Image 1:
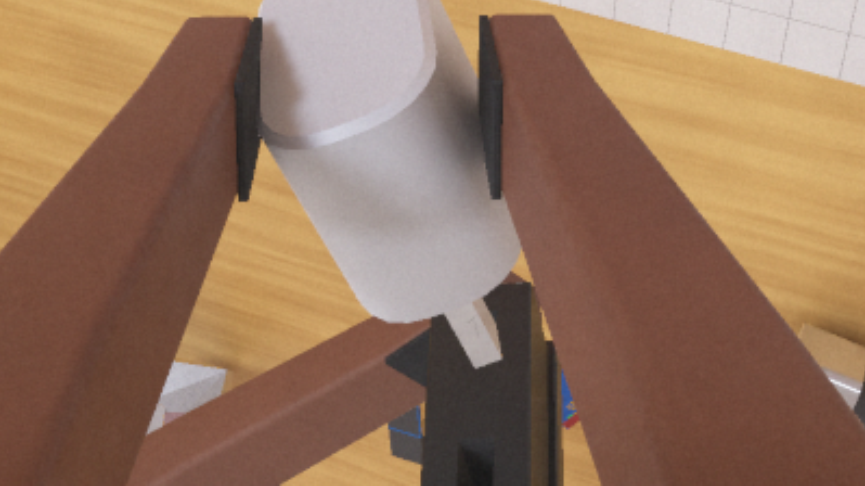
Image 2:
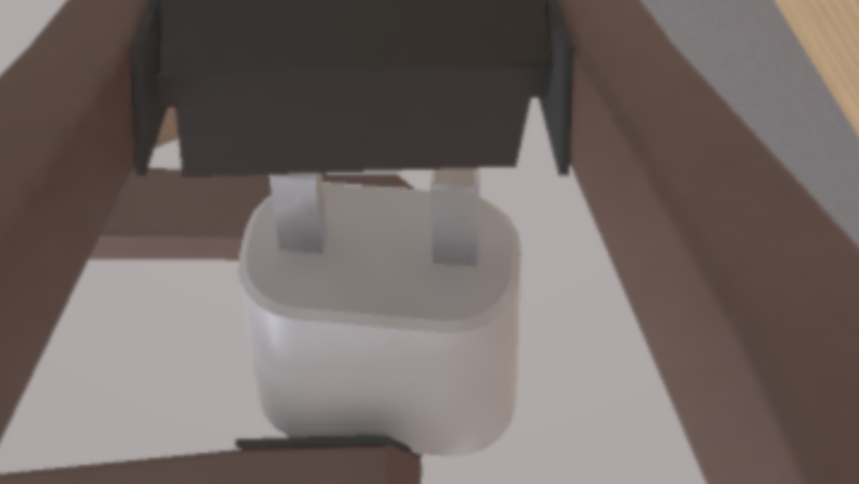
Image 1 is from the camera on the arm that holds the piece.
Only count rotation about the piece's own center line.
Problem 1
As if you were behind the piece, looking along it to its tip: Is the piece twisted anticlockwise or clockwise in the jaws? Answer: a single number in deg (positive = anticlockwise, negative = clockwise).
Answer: 4
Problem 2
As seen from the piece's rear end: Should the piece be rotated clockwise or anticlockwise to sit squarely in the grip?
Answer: Clockwise
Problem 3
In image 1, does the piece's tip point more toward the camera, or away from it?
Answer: Away
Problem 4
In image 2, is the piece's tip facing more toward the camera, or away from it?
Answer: Toward
